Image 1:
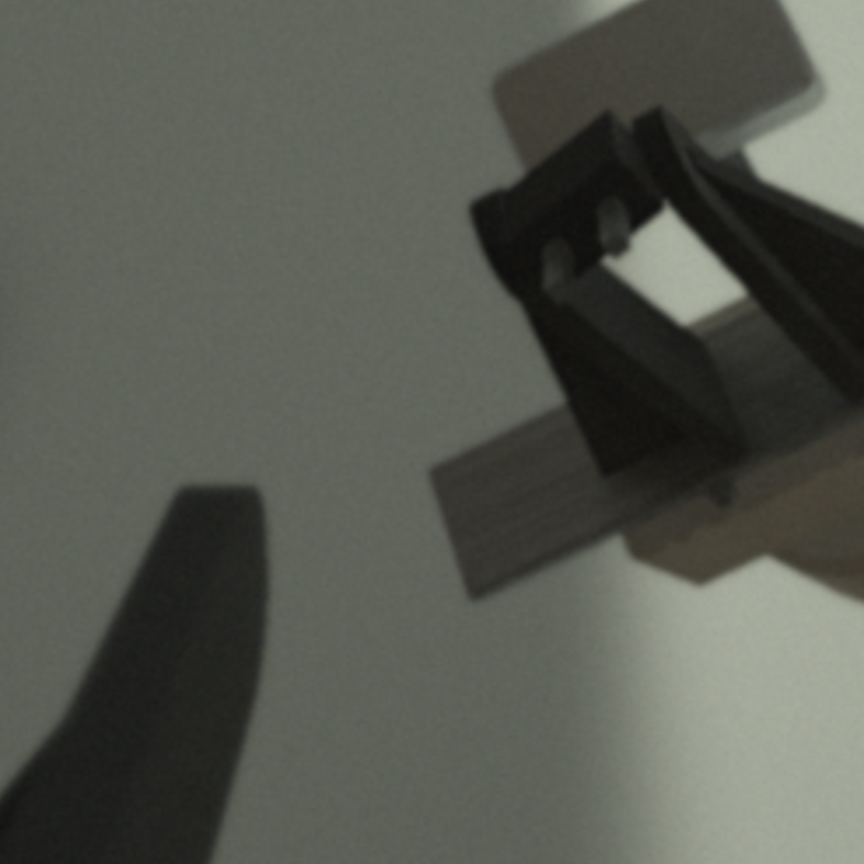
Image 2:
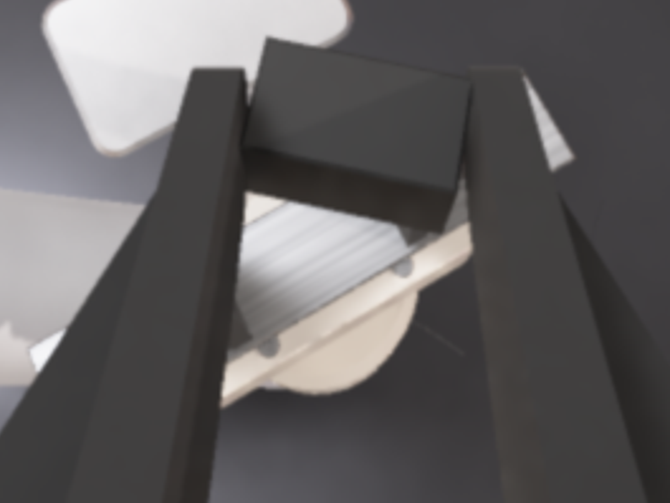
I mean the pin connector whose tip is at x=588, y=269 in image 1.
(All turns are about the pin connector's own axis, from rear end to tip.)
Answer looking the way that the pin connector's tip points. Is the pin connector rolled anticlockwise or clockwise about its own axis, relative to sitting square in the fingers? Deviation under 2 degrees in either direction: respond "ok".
clockwise
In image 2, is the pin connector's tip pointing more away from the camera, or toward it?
away
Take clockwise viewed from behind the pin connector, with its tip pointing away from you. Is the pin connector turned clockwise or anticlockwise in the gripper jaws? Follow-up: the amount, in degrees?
clockwise, 11.4 degrees
